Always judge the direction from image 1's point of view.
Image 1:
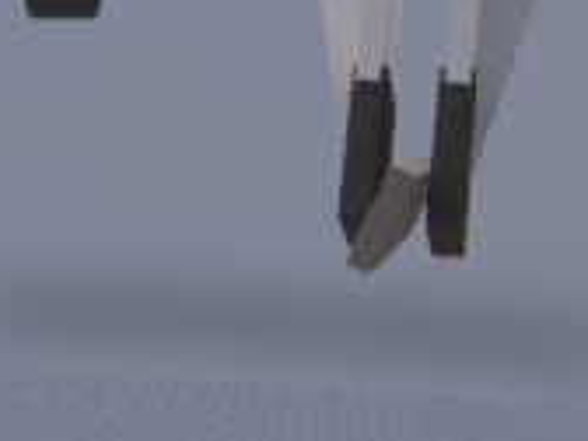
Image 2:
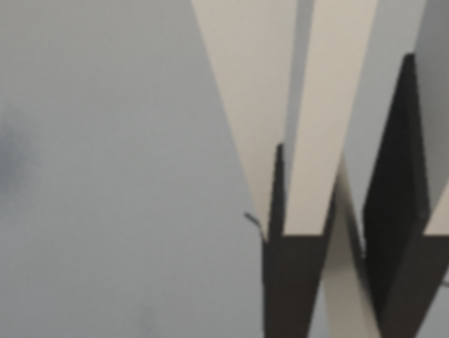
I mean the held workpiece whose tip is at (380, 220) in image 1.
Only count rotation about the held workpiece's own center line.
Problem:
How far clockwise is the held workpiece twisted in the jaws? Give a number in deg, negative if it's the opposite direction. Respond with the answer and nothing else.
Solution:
22
